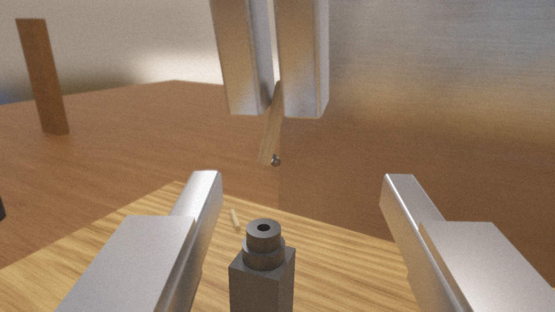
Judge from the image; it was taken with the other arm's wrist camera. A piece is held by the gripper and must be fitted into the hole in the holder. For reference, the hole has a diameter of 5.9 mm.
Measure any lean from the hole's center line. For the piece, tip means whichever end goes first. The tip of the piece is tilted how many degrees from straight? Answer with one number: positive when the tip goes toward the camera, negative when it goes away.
-4°
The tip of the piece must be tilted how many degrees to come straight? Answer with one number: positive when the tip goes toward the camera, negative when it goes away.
+4°
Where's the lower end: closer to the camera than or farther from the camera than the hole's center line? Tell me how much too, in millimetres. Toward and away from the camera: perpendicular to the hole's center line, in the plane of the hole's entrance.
farther, 0.1 mm
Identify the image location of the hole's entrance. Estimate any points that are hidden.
(263, 227)
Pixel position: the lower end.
(263, 163)
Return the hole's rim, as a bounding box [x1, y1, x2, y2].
[257, 223, 270, 231]
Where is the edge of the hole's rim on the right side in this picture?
(270, 227)
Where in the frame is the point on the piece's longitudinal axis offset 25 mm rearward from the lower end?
(277, 106)
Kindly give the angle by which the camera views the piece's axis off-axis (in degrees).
64 degrees
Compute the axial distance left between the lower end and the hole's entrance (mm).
30.7 mm
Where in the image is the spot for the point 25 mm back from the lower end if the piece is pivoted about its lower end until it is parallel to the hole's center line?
(264, 103)
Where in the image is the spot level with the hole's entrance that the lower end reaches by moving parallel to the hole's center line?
(263, 227)
